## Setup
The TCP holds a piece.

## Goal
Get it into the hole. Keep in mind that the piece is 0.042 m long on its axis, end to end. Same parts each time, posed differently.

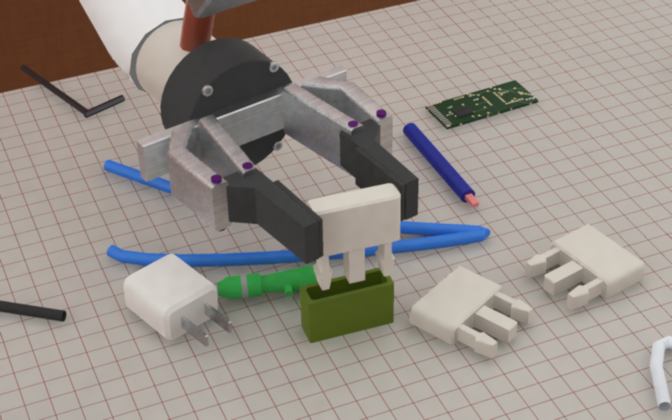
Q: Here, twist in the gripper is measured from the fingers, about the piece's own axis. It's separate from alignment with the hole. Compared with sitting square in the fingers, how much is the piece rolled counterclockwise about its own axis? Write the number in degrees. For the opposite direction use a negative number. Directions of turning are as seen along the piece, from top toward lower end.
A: -17
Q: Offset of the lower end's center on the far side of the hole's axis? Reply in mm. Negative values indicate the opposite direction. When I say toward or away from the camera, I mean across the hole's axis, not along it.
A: -8.1
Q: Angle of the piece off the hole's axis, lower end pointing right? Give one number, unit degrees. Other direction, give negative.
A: 0
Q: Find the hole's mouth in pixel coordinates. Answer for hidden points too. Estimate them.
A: [346, 285]
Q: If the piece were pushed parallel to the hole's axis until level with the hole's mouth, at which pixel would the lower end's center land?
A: [354, 297]
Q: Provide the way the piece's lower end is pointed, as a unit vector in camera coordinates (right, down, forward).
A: [0.02, 0.80, 0.60]

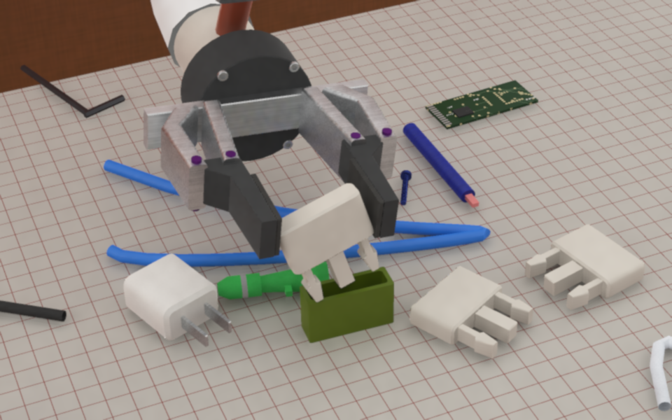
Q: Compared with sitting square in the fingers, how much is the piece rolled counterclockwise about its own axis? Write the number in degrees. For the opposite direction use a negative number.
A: +1
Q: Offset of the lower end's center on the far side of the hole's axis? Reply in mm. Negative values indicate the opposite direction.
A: -2.3
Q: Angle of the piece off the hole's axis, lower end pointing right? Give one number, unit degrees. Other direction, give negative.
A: +16
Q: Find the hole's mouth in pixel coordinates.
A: [346, 285]
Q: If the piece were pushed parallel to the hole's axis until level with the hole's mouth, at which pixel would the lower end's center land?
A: [344, 288]
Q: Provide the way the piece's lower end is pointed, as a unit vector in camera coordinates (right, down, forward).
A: [0.30, 0.74, 0.60]
